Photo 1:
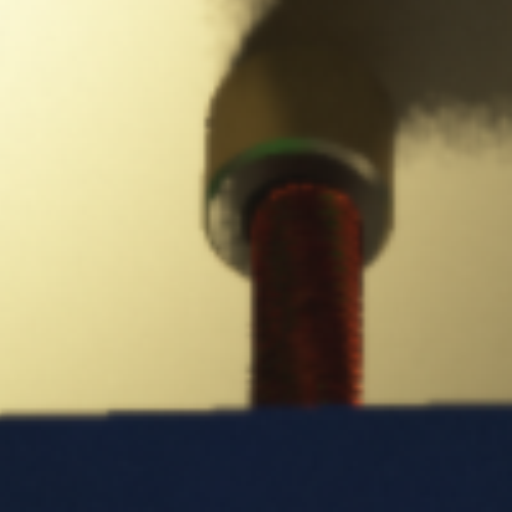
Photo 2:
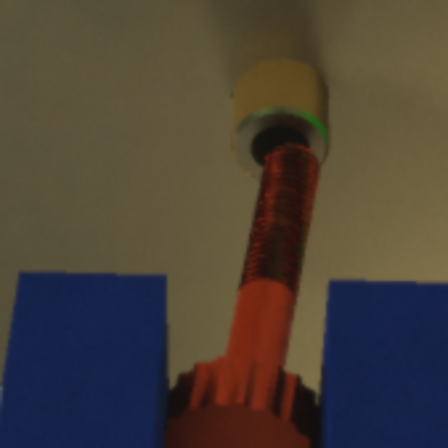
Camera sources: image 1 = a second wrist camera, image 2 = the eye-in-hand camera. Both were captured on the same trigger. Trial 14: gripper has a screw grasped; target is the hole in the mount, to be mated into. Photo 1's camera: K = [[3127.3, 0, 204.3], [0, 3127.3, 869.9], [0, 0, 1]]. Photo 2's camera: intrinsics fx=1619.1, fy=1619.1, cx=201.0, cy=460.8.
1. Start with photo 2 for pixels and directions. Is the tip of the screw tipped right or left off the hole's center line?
Right
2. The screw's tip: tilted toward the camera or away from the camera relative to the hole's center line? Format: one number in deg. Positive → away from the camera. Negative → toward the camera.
0
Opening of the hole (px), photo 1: (297, 221)
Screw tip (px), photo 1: (307, 221)
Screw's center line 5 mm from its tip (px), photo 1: (306, 306)
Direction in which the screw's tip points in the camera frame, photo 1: [0.02, -0.85, 0.53]
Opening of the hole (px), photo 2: (280, 148)
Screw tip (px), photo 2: (292, 164)
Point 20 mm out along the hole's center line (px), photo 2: (278, 312)
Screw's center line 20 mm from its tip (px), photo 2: (261, 328)
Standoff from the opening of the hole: 1.4 mm
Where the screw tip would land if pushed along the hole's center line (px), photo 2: (292, 153)
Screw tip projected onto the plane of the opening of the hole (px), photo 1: (308, 201)
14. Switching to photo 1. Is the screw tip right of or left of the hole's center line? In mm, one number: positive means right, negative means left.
0.4
